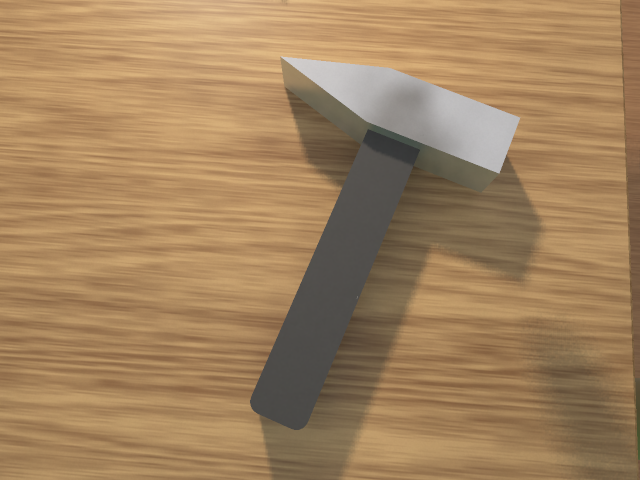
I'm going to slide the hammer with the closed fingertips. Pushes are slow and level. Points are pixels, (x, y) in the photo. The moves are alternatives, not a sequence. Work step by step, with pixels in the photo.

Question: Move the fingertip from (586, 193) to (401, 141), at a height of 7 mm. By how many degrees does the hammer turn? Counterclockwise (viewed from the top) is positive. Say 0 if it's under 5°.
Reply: Center of mass: (405, 133)
Looking along the push, its line passes 1 mm left of the center of mass.
That leaves almost no lever to turn it.
Answer: 0

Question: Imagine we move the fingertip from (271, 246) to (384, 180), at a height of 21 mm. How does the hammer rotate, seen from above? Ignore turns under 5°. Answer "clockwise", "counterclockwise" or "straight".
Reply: Center of mass: (405, 133)
Looking along the push, its line passes 17 mm right of the center of mass.
Pushing on the right turns it counterclockwise.
Answer: counterclockwise

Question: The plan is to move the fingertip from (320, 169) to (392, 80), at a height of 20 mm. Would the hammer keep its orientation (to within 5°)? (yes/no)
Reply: Center of mass: (405, 133)
Looking along the push, its line passes 22 mm left of the center of mass.
Pushing on the left turns it clockwise.
Answer: no

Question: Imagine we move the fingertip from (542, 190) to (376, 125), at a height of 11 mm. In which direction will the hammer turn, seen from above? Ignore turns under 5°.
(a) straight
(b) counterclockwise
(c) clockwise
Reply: Center of mass: (405, 133)
The line of the push goes through the center of mass.
That leaves almost no lever to turn it.
Answer: a
